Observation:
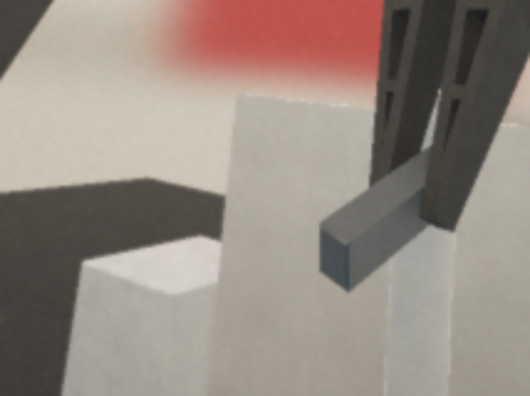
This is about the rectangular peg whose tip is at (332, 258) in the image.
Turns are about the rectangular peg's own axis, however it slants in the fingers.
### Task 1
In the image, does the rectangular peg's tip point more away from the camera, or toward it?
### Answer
toward
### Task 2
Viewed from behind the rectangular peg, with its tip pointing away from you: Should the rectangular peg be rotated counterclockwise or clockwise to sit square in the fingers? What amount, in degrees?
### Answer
16° clockwise
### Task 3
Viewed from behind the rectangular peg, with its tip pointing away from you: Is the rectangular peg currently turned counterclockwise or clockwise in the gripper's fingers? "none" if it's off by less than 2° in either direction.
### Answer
counterclockwise
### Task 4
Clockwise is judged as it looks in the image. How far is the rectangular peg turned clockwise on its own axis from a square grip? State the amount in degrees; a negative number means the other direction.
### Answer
16
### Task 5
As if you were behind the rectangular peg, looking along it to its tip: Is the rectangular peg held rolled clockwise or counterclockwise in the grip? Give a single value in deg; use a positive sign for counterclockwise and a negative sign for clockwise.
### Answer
16
